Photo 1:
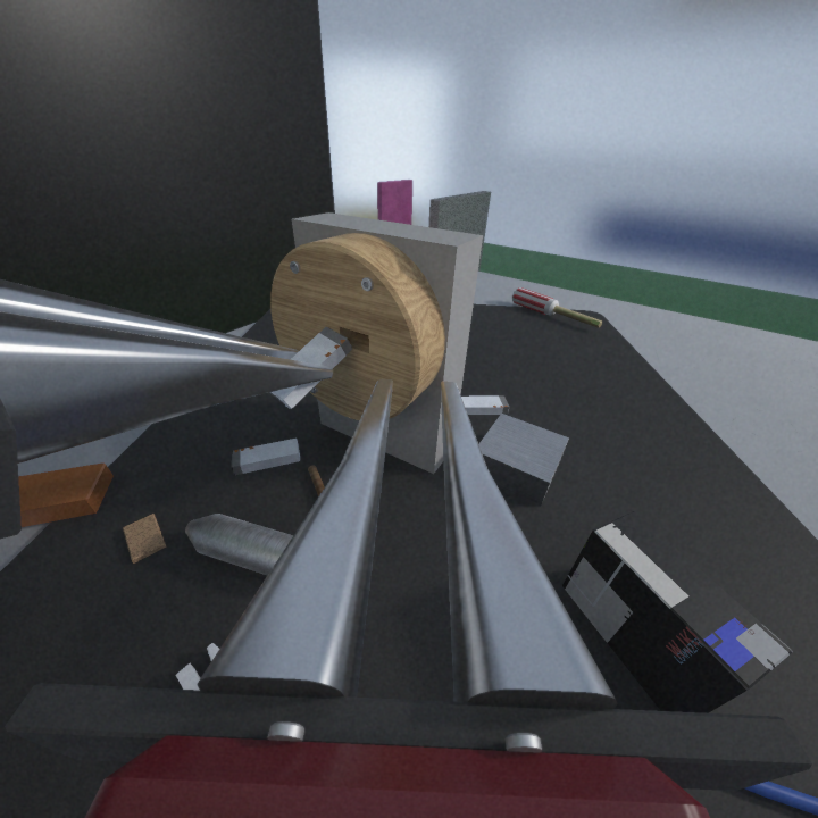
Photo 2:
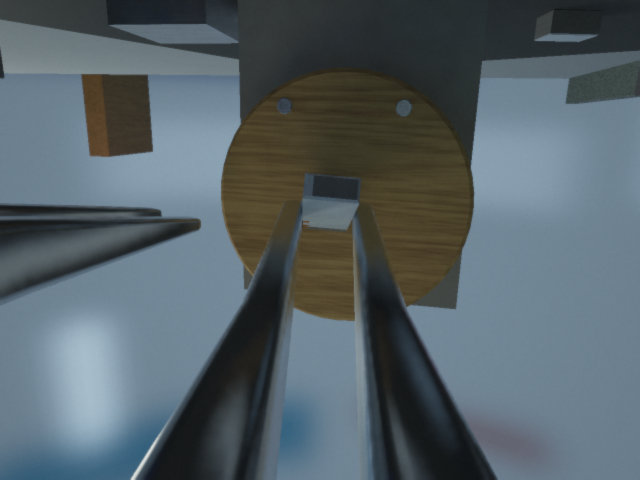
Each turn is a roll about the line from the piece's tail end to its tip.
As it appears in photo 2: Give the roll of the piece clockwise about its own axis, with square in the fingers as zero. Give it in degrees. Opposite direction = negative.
3
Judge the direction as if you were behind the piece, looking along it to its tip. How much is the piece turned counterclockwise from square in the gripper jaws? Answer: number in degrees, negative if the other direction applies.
-3
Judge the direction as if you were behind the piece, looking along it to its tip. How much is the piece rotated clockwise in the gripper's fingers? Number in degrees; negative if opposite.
3
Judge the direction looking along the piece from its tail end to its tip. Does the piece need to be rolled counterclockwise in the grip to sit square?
Yes
